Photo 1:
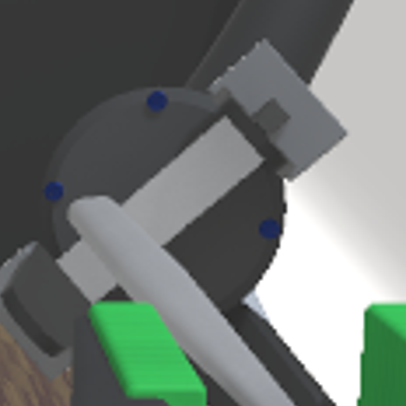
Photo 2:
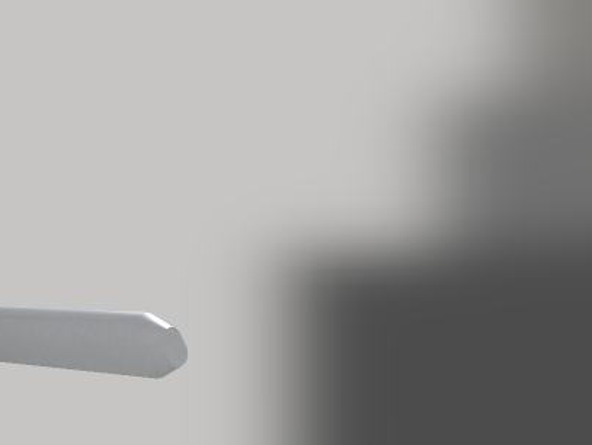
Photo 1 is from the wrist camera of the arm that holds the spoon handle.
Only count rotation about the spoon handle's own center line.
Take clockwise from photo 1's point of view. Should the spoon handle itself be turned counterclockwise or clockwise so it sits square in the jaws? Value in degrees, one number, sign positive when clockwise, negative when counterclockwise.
6.0

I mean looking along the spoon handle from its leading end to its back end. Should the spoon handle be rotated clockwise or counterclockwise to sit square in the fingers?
Counterclockwise

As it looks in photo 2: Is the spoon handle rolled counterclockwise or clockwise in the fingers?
Clockwise

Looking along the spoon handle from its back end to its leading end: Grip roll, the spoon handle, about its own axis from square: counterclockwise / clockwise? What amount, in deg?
6.0° counterclockwise
